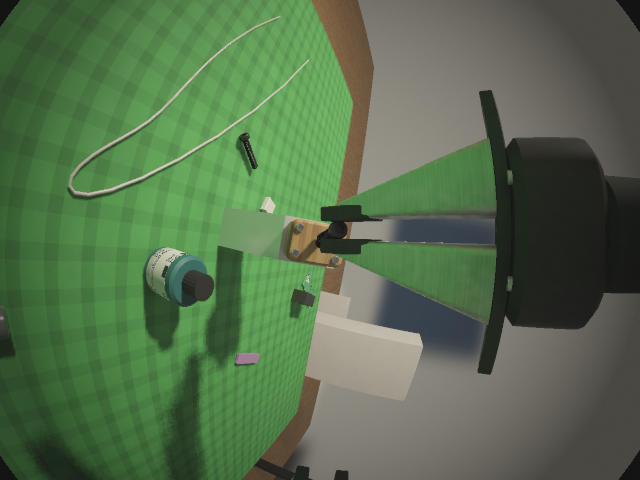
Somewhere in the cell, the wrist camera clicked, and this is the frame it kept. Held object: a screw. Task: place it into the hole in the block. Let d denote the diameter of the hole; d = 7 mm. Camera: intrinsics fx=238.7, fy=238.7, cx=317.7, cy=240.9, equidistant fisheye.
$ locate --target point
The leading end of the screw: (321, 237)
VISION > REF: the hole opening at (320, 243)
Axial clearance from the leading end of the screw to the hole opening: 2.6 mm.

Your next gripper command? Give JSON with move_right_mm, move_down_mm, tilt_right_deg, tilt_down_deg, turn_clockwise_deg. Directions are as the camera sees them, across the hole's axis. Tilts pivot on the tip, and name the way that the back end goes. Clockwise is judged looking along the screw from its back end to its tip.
{"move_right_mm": 0.3, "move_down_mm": 3.5, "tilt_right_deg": 0, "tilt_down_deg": 7, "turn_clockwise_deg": 0}
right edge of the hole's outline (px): (326, 243)
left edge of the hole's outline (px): (315, 243)
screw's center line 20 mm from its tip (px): (330, 233)
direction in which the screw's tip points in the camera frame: [-0.23, 0.10, 0.97]
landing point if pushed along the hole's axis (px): (320, 237)
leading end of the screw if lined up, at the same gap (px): (321, 243)
